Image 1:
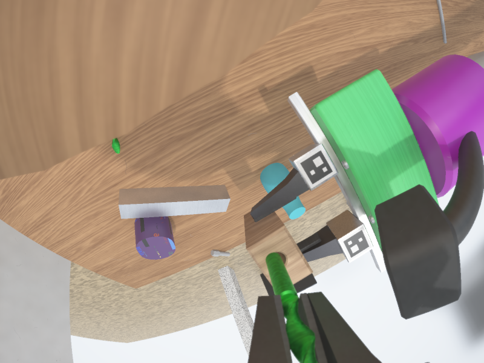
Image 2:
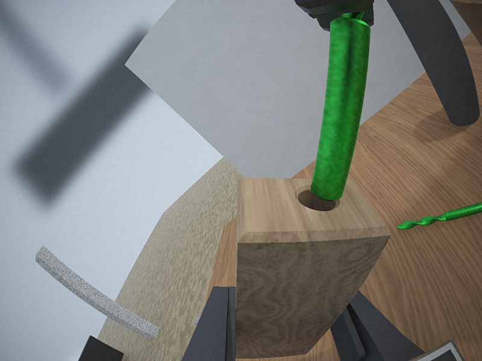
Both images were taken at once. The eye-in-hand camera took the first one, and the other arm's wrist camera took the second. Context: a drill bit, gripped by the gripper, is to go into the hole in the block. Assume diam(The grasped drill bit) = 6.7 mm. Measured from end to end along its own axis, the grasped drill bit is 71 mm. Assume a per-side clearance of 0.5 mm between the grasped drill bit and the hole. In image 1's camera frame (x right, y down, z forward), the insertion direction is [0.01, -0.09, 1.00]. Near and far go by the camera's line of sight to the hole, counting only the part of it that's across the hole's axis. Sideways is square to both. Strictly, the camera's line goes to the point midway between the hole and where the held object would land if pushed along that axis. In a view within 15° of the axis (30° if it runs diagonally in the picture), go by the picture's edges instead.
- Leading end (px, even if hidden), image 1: (273, 258)
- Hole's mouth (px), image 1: (277, 261)
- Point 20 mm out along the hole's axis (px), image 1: (286, 284)
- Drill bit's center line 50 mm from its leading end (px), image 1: (302, 341)
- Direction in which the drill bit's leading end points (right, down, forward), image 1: [0.01, -0.09, 1.00]
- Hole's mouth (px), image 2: (317, 197)
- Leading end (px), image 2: (325, 193)
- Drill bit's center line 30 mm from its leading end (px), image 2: (350, 33)
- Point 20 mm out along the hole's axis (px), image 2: (336, 91)
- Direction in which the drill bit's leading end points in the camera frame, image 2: [-0.01, 0.86, 0.51]
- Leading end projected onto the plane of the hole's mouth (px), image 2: (325, 194)
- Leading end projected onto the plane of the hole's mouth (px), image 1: (273, 258)
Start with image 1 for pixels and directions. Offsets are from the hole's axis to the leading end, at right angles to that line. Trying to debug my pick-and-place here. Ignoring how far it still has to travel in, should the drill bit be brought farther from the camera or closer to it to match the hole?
Farther
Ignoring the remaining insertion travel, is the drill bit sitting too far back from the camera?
No.
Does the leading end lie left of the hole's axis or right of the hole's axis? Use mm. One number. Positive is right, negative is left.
-1.5
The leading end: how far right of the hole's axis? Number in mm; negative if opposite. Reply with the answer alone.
-1.5
